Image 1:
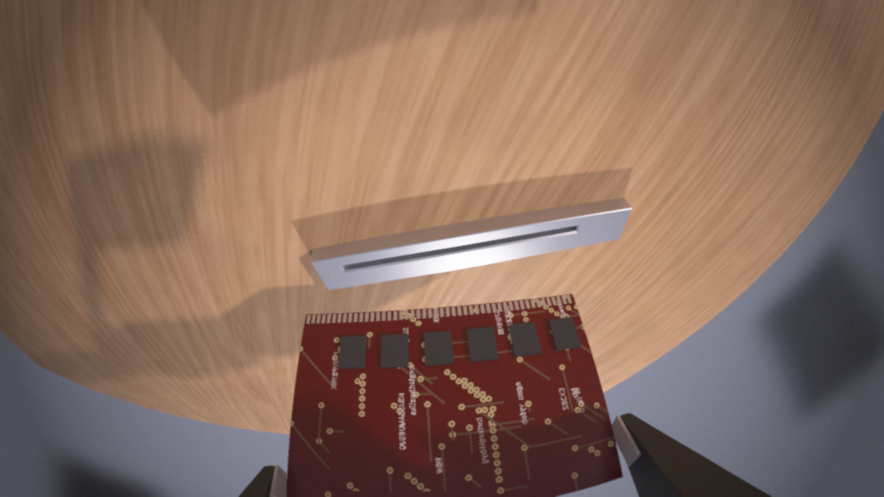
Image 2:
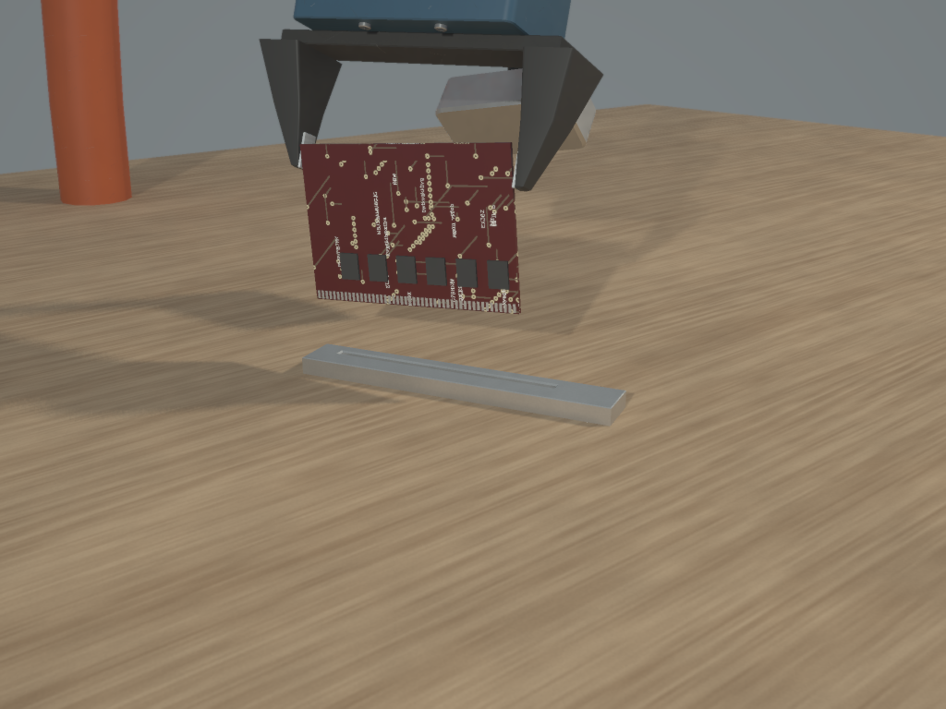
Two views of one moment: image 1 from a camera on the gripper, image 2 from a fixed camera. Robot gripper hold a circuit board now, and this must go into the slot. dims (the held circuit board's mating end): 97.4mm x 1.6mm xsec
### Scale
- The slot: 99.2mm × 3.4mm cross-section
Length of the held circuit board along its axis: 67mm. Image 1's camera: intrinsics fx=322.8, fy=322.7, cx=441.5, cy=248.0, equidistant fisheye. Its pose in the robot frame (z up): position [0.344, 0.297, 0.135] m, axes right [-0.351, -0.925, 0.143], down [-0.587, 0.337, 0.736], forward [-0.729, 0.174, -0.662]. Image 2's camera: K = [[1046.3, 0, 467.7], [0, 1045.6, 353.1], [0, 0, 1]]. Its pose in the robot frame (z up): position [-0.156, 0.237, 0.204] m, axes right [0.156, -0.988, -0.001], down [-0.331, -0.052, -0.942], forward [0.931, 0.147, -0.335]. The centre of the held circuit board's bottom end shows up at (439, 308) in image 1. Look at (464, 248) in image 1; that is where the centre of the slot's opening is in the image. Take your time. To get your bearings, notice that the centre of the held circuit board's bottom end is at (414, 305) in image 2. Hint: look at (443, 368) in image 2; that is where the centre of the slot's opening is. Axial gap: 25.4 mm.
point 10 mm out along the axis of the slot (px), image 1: (469, 268)
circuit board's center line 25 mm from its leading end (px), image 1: (444, 376)
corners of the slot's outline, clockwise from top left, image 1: (344, 266), (576, 226), (574, 232), (346, 271)
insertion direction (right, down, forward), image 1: [-0.14, -0.74, 0.66]
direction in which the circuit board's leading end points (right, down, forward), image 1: [-0.07, -0.74, 0.66]
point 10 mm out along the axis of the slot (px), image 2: (442, 345)
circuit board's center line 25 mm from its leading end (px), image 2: (409, 246)
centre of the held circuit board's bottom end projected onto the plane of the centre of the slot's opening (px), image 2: (415, 363)
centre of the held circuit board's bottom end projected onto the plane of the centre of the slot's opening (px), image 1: (430, 253)
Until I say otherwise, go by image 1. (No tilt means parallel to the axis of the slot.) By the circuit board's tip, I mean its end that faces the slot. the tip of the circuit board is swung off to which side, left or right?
right
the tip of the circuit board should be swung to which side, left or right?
left
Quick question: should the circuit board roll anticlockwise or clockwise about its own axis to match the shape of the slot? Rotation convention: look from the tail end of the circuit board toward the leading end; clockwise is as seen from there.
anticlockwise
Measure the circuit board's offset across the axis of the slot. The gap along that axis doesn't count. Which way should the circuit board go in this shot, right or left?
It should go right.
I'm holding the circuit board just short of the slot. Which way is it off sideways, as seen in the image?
Left.
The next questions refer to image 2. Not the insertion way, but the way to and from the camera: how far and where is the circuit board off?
6.7 mm too far from the camera
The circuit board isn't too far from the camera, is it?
Yes, it is.
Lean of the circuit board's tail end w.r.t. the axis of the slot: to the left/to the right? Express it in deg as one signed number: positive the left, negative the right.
4
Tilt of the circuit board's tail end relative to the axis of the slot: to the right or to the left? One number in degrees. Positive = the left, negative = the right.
4
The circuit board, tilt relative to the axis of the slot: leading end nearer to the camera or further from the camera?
nearer
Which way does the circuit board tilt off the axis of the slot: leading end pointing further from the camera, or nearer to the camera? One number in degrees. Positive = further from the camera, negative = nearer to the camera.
-2
